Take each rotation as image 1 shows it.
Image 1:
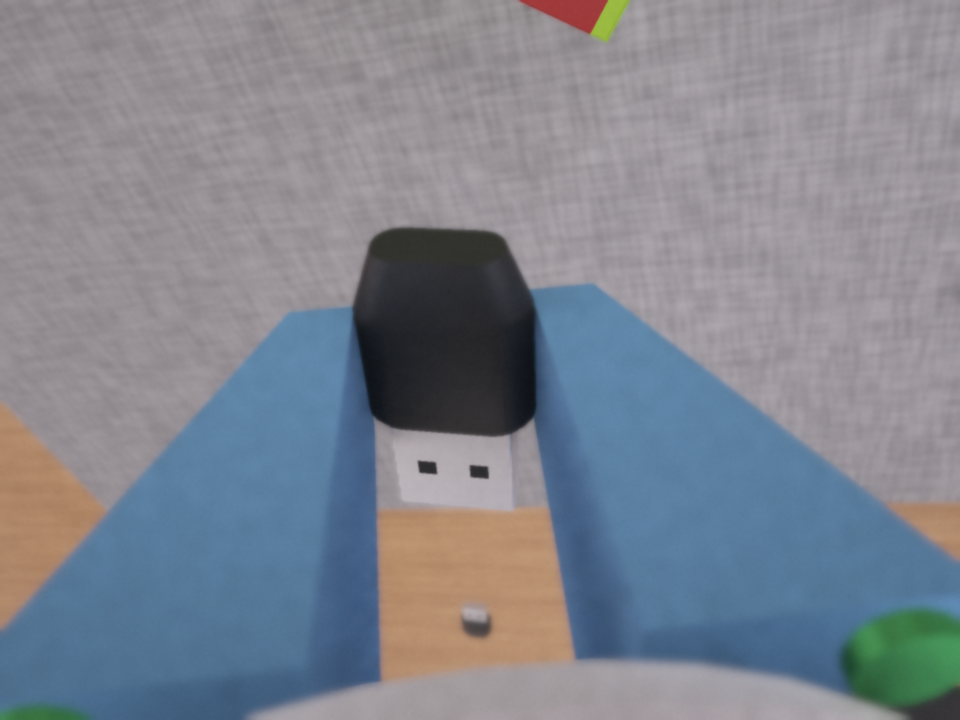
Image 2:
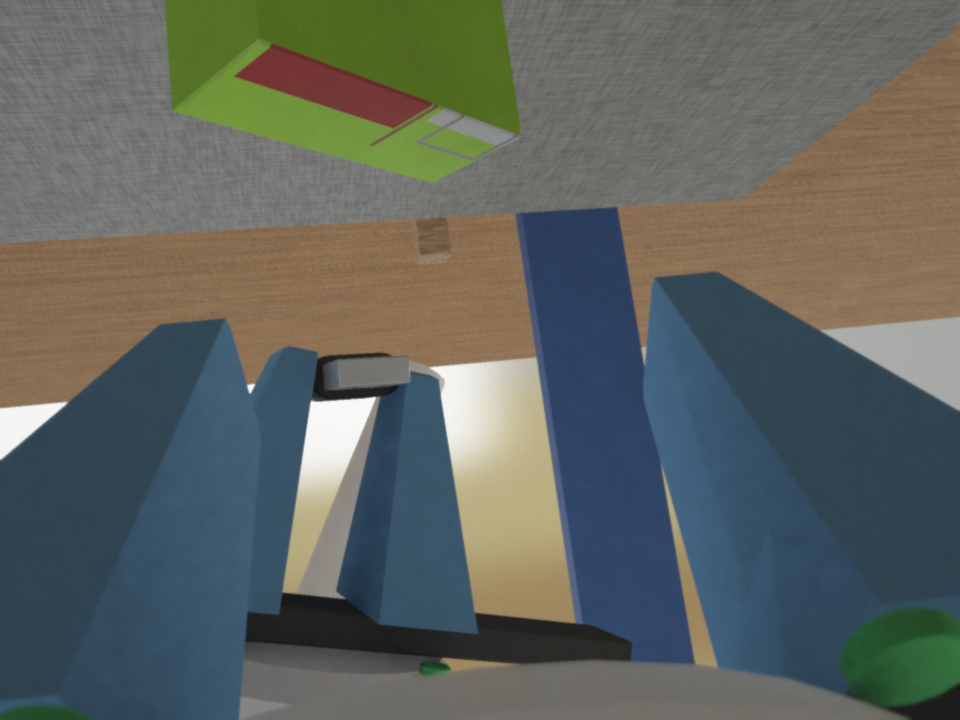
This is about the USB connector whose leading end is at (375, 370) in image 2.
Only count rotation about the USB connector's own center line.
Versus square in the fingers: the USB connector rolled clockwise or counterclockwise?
clockwise
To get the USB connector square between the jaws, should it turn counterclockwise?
yes
